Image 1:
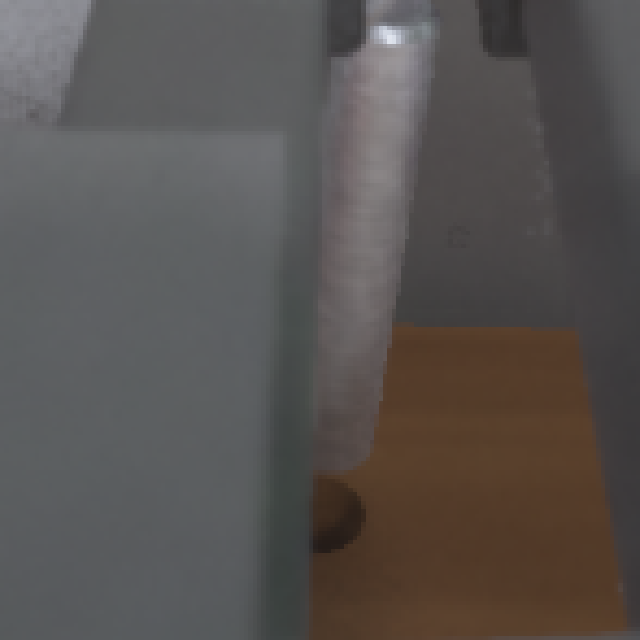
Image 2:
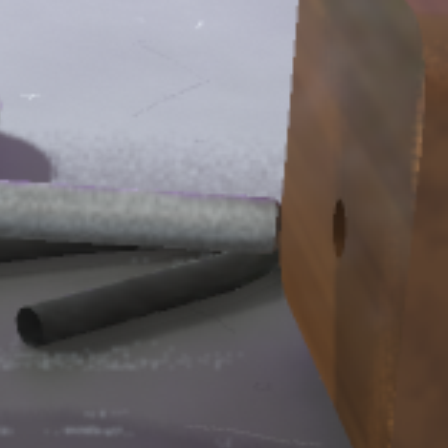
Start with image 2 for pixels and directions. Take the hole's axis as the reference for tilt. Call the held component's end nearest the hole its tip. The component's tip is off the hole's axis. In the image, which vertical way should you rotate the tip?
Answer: Up
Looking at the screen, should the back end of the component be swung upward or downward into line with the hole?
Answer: downward
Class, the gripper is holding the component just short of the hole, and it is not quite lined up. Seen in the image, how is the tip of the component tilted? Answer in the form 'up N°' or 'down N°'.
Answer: down 3°
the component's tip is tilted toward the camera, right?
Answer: yes
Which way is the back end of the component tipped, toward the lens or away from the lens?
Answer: Away from the lens
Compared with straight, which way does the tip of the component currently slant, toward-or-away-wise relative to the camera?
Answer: Toward the camera
